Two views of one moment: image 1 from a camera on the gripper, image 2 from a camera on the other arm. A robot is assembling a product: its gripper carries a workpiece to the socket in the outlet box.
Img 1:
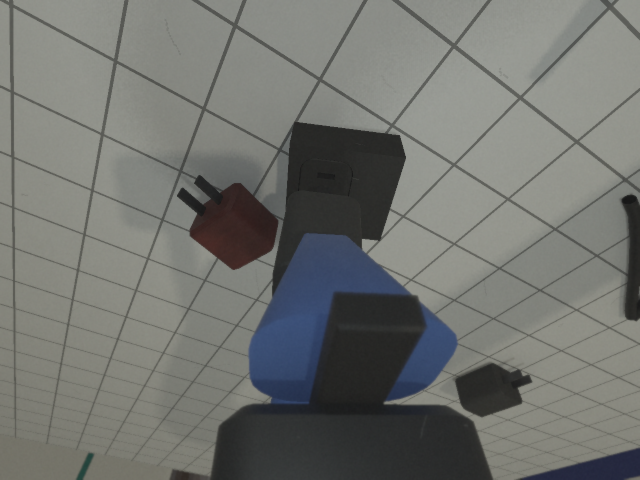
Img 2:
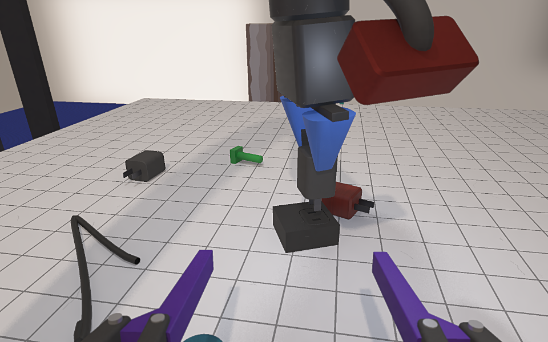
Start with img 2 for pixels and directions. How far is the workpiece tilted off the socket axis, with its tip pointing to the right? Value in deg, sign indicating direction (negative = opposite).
-1
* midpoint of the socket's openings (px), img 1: (324, 188)
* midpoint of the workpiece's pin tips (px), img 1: (322, 200)
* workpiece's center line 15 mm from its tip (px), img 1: (321, 222)
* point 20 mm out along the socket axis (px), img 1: (322, 216)
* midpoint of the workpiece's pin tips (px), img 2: (314, 207)
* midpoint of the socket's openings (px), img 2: (314, 216)
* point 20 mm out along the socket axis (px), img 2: (314, 196)
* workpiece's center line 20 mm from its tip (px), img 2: (315, 187)
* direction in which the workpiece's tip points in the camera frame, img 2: [-0.01, 0.92, 0.39]
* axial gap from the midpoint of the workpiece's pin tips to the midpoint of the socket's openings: 8.5 mm
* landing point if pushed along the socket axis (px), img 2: (314, 215)
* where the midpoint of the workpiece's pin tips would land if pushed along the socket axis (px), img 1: (323, 188)
